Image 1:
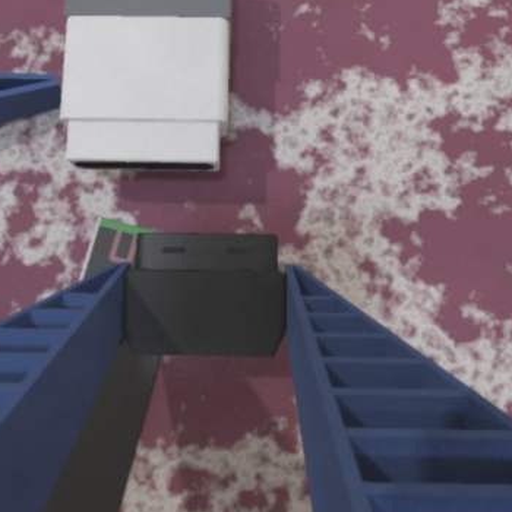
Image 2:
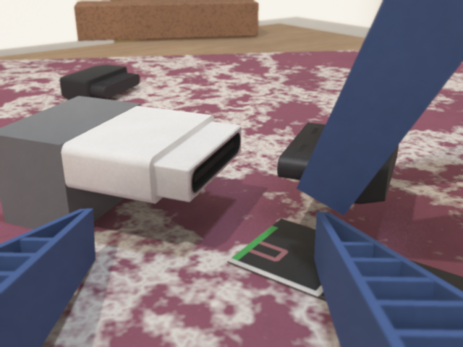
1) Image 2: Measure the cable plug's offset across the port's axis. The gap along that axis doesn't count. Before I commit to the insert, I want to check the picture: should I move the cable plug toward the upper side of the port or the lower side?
Move it toward the lower side in the picture.
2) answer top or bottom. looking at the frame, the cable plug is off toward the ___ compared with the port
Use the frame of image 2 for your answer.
top
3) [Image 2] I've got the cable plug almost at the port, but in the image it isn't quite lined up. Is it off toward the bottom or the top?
top
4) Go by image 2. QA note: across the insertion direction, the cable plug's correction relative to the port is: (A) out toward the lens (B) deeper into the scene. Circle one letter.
A
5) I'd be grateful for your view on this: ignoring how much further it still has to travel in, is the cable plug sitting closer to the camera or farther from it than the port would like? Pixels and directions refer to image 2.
farther
